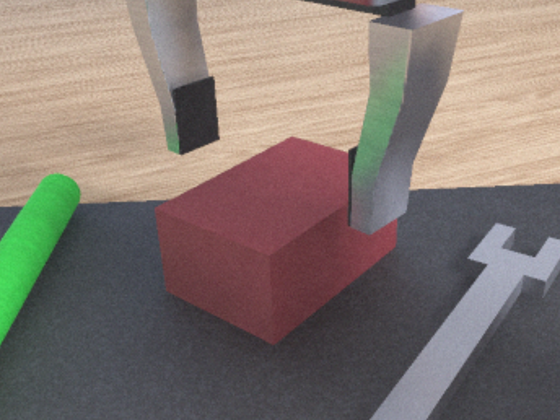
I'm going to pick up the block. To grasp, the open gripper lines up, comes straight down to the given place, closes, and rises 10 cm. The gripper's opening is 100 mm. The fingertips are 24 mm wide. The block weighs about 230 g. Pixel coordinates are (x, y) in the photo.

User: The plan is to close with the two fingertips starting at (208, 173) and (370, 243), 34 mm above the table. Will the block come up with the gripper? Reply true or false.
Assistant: true
